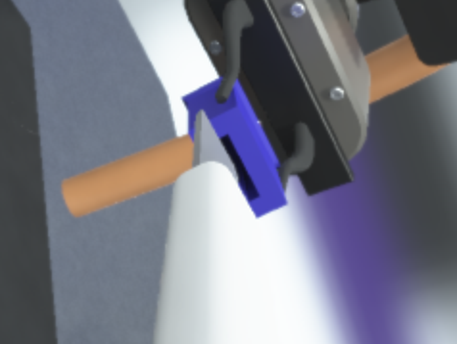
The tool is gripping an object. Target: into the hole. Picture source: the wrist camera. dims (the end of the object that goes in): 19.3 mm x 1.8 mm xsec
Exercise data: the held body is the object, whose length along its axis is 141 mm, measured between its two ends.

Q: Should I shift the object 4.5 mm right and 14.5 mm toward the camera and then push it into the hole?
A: No. That move goes the wrong way. Move the object 4.5 mm right and 14.5 mm away from the camera. Then push it straight in.

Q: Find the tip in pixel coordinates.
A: (216, 138)

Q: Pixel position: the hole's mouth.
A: (238, 168)

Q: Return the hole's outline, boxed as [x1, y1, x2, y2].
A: [215, 133, 260, 202]

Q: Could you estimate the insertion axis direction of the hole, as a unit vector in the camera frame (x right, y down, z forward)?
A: [0.02, -0.41, 0.91]

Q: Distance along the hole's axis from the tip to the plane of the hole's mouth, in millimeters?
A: 14.0 mm

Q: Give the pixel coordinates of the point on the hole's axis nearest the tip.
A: (241, 185)

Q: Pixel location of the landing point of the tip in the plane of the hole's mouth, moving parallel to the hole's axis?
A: (214, 123)
